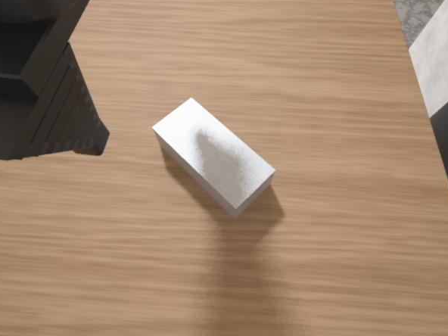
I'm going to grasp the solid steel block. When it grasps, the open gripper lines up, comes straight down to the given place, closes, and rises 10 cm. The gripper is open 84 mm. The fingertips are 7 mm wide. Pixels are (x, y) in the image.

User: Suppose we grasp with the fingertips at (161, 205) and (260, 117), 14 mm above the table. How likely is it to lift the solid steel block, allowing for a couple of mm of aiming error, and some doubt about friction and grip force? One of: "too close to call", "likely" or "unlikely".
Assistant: likely
